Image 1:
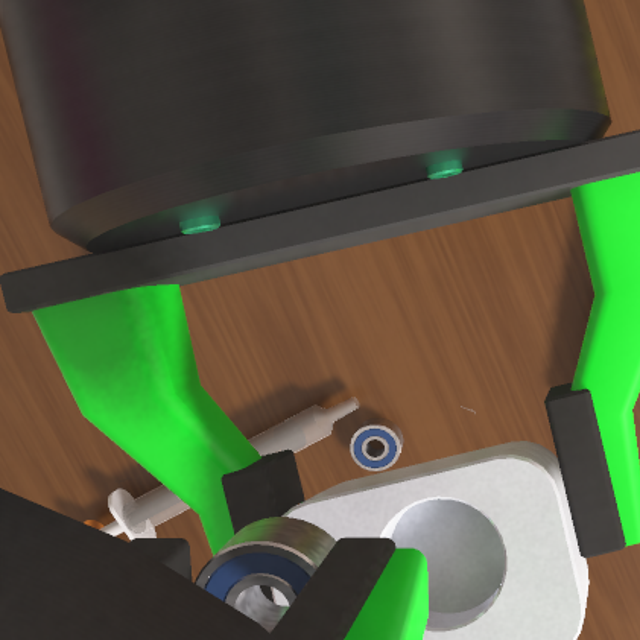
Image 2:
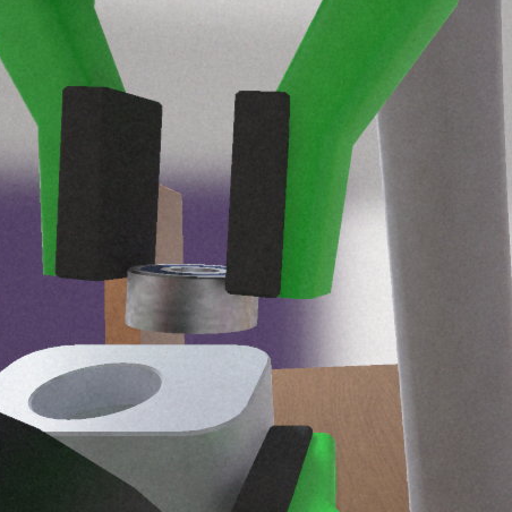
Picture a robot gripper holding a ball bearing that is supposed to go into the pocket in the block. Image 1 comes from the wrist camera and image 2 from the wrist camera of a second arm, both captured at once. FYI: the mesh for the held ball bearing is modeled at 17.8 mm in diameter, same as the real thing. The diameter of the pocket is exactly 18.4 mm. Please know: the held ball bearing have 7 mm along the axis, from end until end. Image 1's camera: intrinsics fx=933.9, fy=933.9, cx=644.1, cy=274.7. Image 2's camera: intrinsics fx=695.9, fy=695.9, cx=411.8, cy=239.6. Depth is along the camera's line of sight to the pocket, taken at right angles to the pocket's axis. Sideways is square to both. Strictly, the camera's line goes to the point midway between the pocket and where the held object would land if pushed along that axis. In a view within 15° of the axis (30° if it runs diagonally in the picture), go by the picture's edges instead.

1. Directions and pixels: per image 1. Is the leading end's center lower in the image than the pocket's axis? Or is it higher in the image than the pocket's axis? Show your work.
Leading end at (285, 581), pocket at (440, 563)
Gap along the axis ≈ 12.8 mm
Pushed straight in, it lands at (317, 558)
Its miss has a component of 6.1 px toward the top of the picture
Scale that way ≈ 7.08 px/mm
Offset = 6.1 / 7.08 = 0.9 mm
So: higher

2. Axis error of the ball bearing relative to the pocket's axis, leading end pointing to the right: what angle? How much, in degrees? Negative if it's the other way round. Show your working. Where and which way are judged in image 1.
Leading end at (285, 581)
10 mm back along its center line: (254, 621)
If it were straight, that would be at (254, 603)
The difference has a component of 1.2 px to the left
At about 8.46 px/mm, that's 1.2 / 8.46 = 0.1 mm
Its tail end leans asin(0.1 / 10) = 1° that way, so its leading end points to the right
So: +1

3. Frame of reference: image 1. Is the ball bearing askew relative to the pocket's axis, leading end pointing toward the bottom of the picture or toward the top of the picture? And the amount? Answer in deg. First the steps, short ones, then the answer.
Leading end at (285, 581)
10 mm back along its center line: (254, 621)
If it were straight, that would be at (254, 603)
The difference has a component of 18.6 px toward the bottom of the picture
At about 8.56 px/mm, that's 18.6 / 8.56 = 2.2 mm
Its tail end leans asin(2.2 / 10) = 13° that way, so its leading end points toward the top of the picture
So: up, 13 degrees
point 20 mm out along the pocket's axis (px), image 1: (409, 603)
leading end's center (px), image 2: (192, 322)
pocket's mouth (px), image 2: (98, 388)
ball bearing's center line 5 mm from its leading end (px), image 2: (194, 287)
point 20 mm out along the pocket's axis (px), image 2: (82, 263)
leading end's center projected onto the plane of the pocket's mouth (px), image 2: (199, 404)

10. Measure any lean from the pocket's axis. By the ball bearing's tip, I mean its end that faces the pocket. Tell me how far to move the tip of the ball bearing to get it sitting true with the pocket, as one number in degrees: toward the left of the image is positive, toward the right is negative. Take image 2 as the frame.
-8°

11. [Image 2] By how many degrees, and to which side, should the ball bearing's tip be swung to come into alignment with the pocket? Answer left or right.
8 degrees, right
